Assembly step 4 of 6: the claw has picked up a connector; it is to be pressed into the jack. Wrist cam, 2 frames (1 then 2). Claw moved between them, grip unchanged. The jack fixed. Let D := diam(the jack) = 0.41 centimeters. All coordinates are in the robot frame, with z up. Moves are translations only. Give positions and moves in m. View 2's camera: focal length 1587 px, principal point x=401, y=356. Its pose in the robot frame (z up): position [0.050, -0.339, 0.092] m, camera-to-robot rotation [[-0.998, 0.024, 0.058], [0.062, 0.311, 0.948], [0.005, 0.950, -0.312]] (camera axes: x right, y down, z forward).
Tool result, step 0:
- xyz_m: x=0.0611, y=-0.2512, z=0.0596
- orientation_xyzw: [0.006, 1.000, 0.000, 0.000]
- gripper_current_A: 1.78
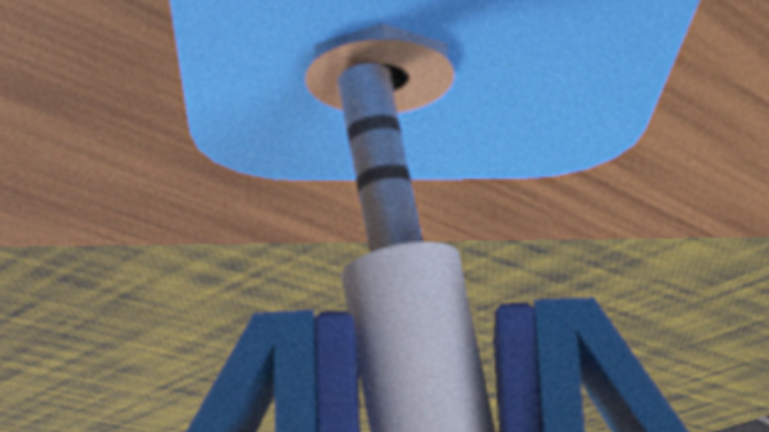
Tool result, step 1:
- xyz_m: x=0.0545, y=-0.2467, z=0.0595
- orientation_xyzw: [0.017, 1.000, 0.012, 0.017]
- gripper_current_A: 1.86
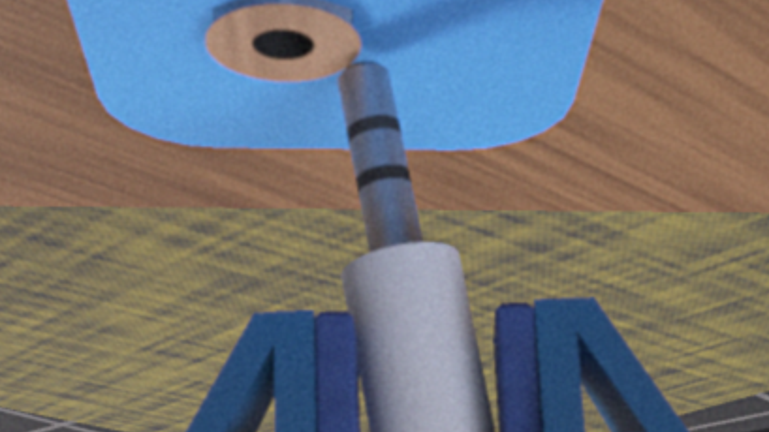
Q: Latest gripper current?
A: 1.86 A

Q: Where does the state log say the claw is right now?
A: x=0.0545, y=-0.2467, z=0.0595
